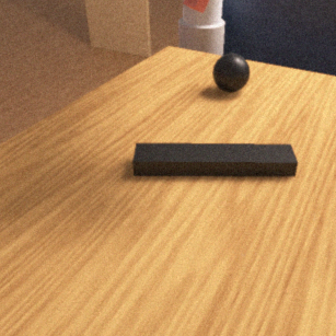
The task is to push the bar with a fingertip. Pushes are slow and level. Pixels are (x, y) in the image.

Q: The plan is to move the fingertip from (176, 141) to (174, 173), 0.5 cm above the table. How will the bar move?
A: It slides, and turns counterclockwise by about 30° (seen from above).
